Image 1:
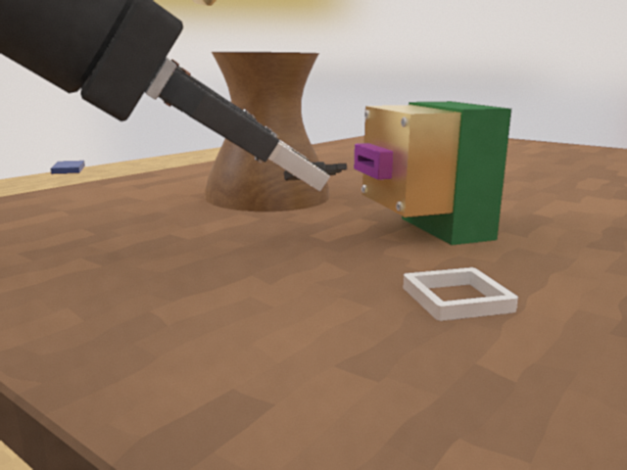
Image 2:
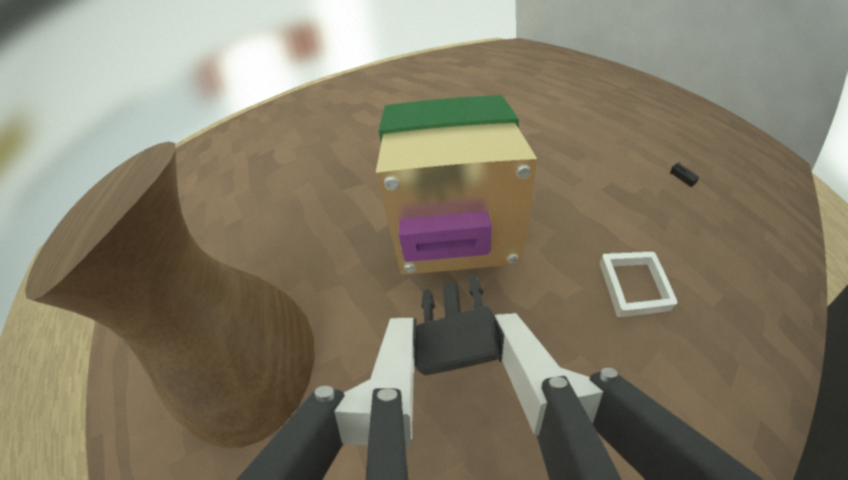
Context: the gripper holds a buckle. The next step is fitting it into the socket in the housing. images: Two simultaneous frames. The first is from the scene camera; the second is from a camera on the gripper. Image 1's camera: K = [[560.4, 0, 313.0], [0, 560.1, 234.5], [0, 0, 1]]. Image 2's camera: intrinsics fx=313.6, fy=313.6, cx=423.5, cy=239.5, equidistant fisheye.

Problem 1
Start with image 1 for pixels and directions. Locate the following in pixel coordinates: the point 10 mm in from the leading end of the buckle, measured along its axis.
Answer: (326, 170)
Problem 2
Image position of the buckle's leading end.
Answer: (340, 169)
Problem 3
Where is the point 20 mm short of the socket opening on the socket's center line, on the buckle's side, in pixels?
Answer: (338, 162)
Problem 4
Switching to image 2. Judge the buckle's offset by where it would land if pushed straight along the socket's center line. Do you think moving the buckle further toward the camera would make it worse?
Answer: No
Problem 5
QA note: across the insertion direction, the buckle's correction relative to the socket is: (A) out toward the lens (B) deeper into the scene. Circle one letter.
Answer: A
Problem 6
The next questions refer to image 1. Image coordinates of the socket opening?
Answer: (365, 161)
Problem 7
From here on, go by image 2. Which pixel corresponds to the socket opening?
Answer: (446, 245)
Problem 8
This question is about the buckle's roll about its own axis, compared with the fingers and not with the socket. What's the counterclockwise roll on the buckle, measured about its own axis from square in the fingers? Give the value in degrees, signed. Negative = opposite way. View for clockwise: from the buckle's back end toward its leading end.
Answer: 26
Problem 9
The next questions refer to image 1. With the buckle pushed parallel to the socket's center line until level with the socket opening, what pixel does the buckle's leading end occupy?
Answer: (365, 167)
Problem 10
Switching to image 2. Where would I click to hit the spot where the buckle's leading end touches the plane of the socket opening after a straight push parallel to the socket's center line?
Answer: (447, 252)
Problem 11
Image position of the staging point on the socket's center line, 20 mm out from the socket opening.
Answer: (449, 281)
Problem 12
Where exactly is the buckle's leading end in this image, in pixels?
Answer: (450, 285)
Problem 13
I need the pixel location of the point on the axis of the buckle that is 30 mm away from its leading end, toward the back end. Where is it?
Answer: (456, 351)
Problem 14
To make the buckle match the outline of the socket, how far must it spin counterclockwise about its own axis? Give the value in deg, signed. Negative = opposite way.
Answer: -20
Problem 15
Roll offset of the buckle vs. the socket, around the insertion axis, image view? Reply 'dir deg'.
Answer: ccw 20
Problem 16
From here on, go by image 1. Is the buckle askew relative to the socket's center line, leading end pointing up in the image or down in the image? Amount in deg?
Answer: 0°
